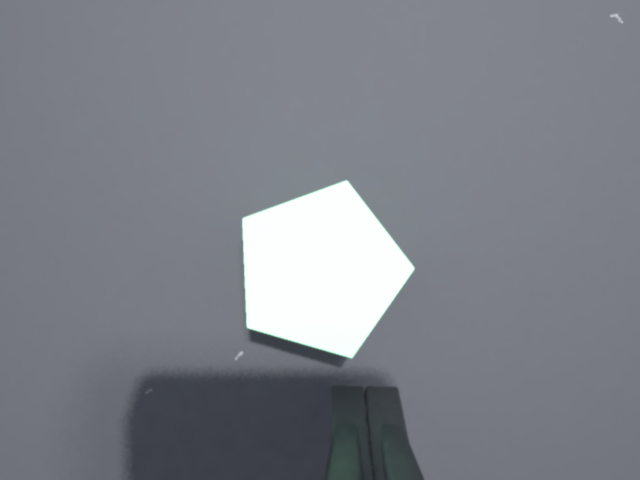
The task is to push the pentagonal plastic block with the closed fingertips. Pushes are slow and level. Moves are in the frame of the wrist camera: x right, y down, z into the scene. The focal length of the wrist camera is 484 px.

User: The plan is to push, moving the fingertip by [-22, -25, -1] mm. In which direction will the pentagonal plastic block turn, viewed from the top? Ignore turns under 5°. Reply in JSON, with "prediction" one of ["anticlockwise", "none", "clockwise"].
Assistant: {"prediction": "clockwise"}
